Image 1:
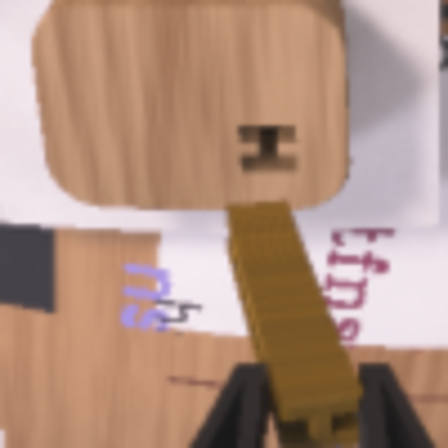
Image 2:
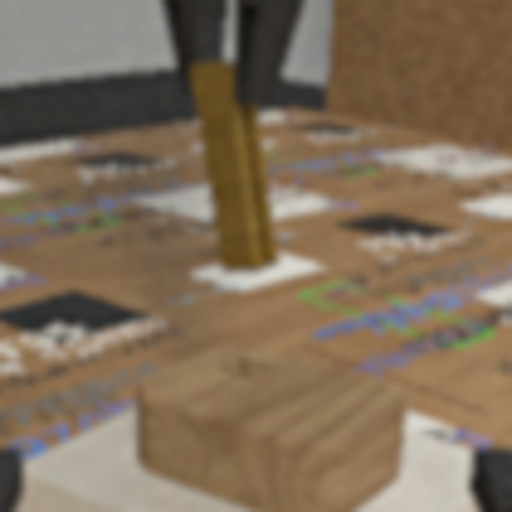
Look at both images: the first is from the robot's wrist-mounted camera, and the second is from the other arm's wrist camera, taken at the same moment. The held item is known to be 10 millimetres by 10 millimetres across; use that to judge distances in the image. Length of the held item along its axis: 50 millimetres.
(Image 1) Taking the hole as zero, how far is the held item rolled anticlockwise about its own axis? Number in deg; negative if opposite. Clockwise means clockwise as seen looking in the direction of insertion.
-2
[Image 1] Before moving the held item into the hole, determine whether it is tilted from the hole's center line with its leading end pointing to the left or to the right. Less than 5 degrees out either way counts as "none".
left
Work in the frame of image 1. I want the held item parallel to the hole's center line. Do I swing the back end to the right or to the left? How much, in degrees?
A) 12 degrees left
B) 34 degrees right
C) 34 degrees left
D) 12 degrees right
A
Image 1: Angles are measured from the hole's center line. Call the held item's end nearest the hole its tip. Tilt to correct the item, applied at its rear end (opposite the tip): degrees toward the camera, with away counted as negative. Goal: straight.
-2°
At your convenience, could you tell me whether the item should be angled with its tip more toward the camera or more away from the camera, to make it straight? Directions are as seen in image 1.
Toward
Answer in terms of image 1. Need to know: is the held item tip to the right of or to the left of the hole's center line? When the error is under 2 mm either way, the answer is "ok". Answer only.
ok
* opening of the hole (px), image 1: [268, 149]
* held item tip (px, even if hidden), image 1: [256, 225]
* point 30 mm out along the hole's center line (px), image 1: [261, 240]
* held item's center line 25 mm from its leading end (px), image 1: [284, 314]
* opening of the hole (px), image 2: [243, 367]
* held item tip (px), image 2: [251, 269]
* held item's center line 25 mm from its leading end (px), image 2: [236, 166]
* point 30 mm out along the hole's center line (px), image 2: [248, 250]
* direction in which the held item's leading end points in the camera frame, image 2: [0.14, 0.92, 0.36]
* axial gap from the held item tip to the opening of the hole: 25.6 mm
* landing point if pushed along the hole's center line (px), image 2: [246, 368]
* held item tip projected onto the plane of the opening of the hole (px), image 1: [263, 149]
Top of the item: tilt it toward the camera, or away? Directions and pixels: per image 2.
Toward
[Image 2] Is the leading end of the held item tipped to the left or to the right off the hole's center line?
right
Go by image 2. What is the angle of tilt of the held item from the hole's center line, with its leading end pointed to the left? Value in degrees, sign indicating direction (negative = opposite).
-10
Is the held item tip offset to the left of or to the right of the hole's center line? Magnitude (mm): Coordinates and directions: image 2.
right, 0.7 mm
